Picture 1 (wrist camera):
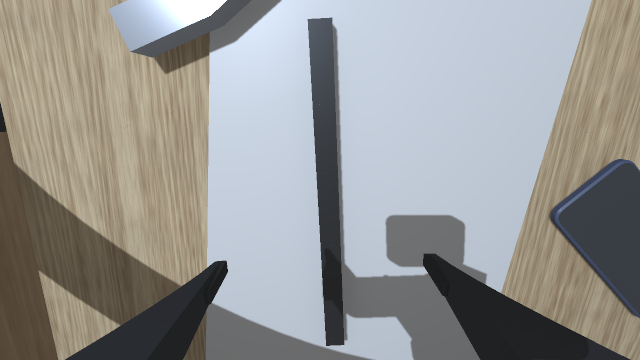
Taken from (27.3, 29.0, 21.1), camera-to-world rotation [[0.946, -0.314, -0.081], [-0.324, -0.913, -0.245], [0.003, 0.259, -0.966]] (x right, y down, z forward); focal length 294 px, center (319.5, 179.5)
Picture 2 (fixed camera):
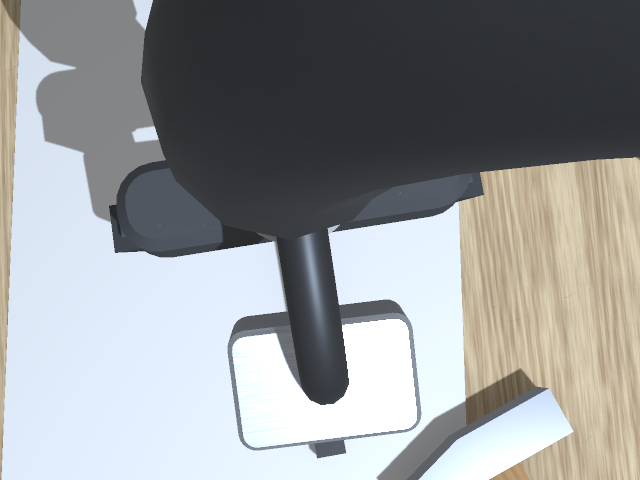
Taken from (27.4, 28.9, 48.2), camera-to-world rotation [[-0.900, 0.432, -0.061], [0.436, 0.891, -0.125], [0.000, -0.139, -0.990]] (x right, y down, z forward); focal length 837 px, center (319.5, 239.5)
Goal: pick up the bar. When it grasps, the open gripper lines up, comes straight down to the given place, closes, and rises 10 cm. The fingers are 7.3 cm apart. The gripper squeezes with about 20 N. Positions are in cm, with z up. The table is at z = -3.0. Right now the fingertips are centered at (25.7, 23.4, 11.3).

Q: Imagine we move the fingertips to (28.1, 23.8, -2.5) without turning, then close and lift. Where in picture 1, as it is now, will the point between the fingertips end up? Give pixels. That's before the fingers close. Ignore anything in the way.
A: (348, 160)

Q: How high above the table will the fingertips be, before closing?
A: 0.5 cm

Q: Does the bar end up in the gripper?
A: Yes.
